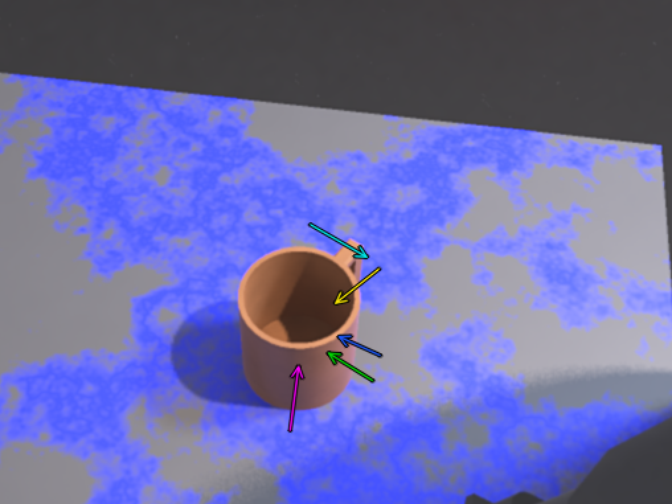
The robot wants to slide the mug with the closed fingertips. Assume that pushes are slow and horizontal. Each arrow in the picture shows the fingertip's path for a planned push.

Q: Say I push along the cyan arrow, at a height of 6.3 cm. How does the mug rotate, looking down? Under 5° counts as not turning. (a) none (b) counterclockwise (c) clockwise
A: c
